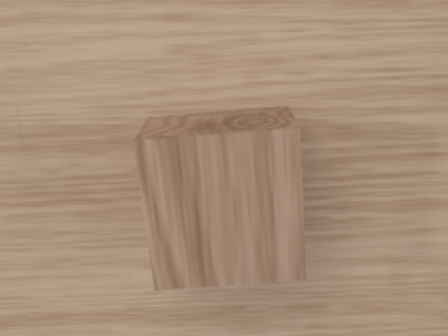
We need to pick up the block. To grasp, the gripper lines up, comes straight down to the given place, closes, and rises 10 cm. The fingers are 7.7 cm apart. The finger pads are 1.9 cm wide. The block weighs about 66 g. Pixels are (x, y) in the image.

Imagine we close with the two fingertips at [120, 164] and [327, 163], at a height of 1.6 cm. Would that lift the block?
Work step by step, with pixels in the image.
Way in: clear.
The fingers overlap it by 2.0 cm from their tips.
Width at the pads: 5.5 cm
Once gripped, the pads press on it head-on.
Weight: about 66 g
Center of mass: [223, 195], 1.2 cm horizontally from the middle of where it's gripped
The pads can hold that.
Answer: Yes.
